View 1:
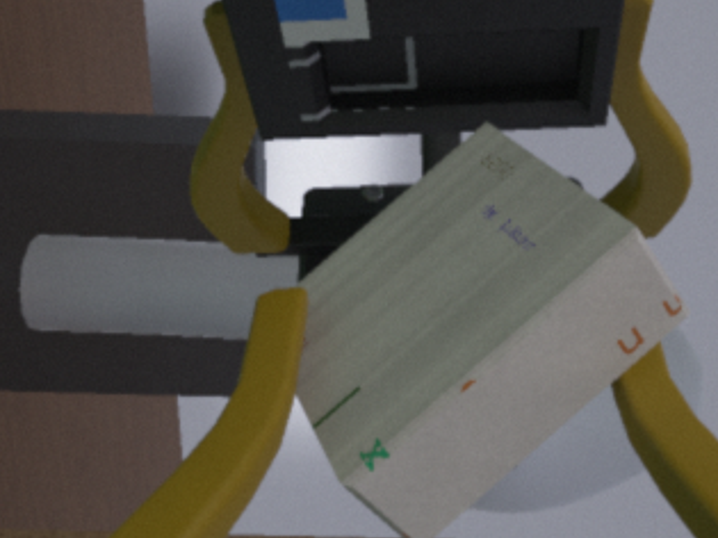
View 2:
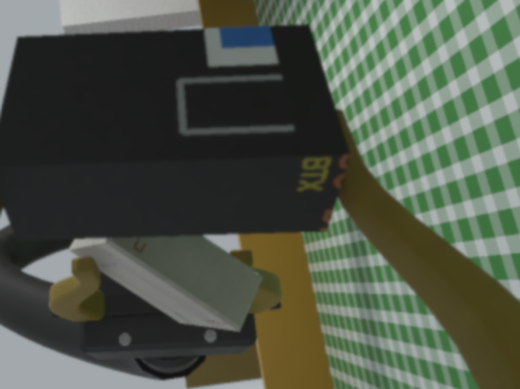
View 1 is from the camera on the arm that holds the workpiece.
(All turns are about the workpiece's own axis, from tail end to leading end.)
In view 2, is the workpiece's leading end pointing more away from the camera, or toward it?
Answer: Toward
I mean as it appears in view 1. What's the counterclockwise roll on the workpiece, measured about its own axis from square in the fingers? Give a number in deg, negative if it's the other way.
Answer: 33
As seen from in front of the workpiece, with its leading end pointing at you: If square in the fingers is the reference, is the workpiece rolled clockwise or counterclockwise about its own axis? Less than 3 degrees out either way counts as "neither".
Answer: Clockwise
